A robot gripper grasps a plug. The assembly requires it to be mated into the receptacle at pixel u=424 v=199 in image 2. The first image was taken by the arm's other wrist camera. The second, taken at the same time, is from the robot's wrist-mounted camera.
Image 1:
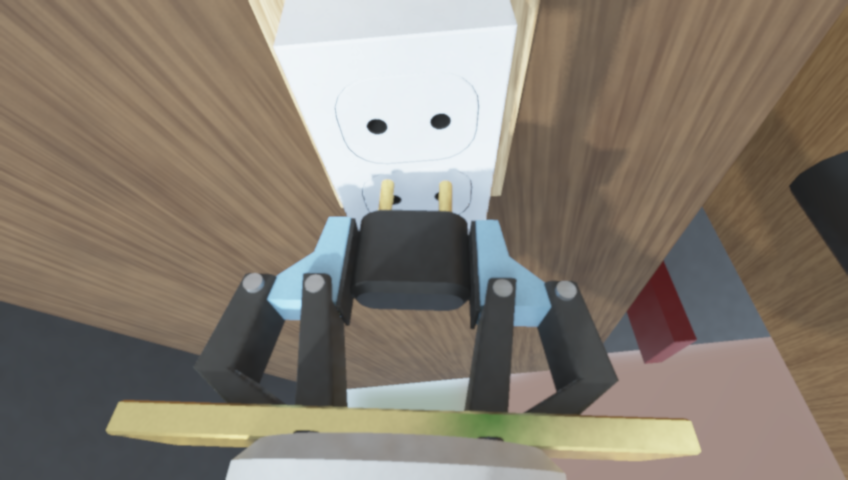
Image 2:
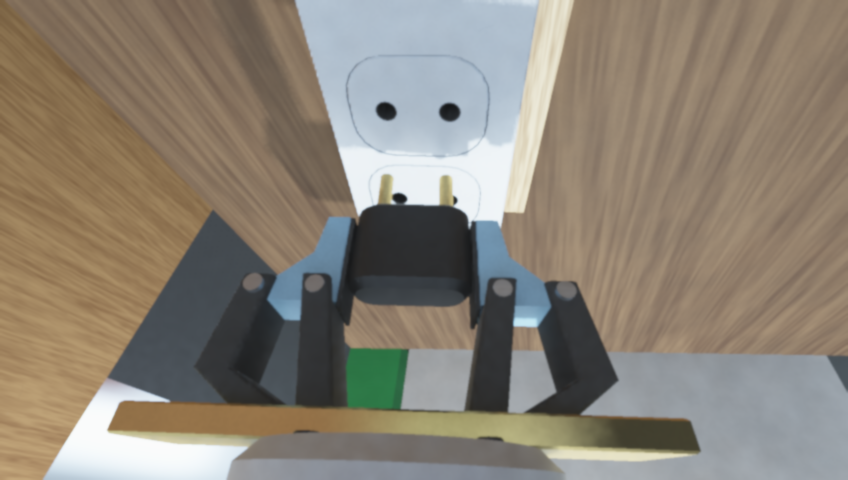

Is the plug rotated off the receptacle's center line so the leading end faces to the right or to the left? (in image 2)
Left

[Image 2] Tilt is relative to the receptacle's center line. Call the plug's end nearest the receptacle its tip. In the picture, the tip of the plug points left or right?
left

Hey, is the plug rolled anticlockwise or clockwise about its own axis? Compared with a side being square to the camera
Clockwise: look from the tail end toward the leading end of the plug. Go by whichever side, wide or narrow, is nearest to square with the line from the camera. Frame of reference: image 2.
Anticlockwise

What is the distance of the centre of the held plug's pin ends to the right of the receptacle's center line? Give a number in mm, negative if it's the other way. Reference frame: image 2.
-4

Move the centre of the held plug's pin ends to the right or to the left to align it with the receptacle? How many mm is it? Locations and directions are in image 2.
Right, 4 mm

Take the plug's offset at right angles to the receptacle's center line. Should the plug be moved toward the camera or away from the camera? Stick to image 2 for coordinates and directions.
away from the camera

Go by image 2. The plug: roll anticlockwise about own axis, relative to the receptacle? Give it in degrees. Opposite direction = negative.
-3

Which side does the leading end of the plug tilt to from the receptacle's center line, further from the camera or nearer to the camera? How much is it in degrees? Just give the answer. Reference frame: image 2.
Nearer, 3°

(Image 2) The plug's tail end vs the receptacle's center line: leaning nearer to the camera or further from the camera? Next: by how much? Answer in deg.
Further, 3°
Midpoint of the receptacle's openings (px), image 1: (408, 124)
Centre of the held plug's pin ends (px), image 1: (416, 183)
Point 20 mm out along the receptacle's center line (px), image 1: (410, 176)
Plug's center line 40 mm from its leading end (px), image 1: (410, 293)
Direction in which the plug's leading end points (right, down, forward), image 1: [0.03, -0.83, 0.56]
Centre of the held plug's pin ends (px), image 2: (416, 177)
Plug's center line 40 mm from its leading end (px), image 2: (410, 289)
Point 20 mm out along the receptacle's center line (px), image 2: (418, 241)
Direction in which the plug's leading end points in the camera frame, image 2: [0.03, -0.83, 0.56]
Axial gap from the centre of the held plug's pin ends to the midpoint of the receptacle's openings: 8 mm
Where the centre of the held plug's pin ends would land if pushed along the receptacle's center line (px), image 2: (419, 161)
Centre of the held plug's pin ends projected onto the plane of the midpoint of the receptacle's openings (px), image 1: (415, 165)

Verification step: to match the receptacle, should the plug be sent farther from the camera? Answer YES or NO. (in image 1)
NO

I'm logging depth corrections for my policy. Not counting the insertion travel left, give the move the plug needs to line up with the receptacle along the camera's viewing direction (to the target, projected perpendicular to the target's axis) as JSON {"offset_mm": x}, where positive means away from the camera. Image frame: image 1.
{"offset_mm": -18}

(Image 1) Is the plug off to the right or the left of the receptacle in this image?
The right

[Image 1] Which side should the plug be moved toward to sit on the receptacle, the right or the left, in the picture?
left
